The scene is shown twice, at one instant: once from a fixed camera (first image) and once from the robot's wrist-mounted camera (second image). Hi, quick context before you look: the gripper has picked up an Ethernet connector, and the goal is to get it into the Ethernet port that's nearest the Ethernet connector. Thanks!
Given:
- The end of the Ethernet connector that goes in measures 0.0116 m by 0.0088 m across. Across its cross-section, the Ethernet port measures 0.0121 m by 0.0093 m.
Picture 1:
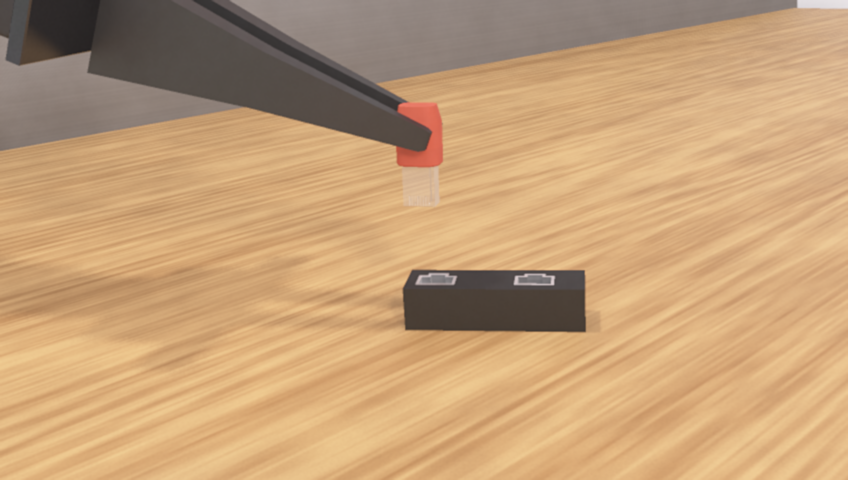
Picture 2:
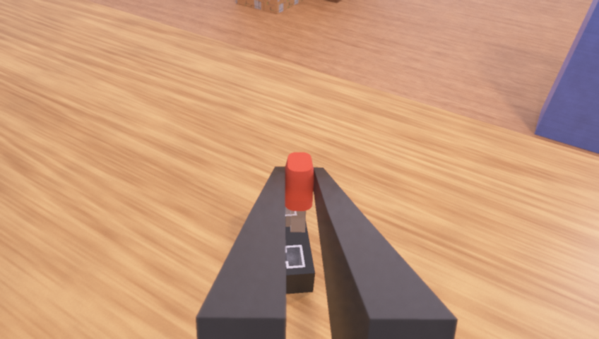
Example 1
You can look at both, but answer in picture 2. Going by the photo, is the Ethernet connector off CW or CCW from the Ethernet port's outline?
It's off 6° CW.
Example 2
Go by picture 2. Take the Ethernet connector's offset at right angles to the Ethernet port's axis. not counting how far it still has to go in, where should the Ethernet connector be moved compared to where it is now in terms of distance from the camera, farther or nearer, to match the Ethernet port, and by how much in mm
farther, 3.9 mm
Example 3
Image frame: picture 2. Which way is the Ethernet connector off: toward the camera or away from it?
Toward the camera, 3.9 mm.
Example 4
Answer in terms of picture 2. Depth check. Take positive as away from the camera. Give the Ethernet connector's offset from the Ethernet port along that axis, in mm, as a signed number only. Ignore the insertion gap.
-3.9
